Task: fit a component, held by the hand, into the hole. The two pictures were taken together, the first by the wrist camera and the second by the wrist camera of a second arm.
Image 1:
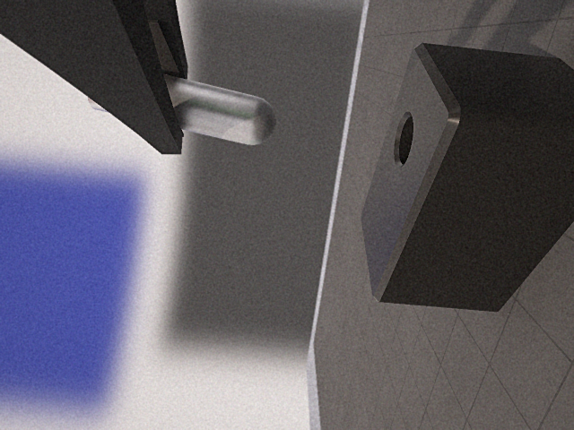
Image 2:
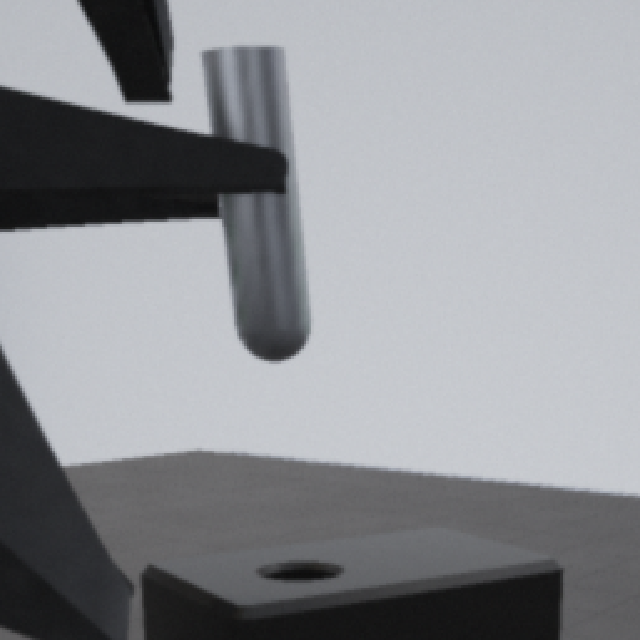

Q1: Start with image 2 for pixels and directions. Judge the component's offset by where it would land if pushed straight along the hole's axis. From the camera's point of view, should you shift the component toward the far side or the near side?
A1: The near side
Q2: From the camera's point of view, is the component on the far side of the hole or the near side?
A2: The far side
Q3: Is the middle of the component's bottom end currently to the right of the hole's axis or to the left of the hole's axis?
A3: left
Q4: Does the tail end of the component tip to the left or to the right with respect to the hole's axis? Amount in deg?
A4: left, 5°
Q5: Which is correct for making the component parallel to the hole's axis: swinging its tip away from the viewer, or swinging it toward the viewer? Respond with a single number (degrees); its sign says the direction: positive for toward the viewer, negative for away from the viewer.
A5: 6
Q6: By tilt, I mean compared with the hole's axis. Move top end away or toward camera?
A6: away
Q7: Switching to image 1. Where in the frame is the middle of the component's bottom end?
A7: (275, 126)
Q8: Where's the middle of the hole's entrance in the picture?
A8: (402, 140)
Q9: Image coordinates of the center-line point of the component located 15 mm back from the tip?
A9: (220, 113)
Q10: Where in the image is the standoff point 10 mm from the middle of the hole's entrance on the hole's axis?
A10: (368, 136)
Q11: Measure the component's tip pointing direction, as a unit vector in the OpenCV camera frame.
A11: [0.97, 0.21, 0.09]
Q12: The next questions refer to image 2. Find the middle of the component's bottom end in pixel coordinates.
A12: (277, 361)
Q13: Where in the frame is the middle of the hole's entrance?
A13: (300, 571)
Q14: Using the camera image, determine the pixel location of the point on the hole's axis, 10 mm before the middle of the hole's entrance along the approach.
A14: (299, 515)
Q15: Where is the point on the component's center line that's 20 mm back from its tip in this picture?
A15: (263, 236)
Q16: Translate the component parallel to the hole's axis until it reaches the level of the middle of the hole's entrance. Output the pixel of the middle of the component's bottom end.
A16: (283, 569)
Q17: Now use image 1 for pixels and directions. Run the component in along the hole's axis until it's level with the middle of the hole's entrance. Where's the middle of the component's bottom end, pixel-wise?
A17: (407, 139)
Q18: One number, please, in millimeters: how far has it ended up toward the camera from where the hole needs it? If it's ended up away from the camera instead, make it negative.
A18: +3.5 mm
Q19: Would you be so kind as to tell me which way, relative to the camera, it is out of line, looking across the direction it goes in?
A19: Toward the camera
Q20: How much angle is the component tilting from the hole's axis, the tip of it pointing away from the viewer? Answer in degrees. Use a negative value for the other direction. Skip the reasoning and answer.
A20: 1
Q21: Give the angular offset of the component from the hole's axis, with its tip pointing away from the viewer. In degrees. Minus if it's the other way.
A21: 1
